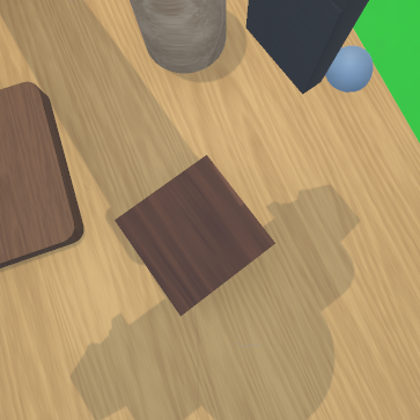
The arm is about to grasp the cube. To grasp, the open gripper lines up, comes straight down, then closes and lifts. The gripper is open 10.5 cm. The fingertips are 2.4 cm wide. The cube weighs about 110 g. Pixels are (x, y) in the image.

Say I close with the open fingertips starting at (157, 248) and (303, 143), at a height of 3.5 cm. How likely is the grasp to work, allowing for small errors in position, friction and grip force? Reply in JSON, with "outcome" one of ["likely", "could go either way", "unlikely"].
{"outcome": "unlikely"}
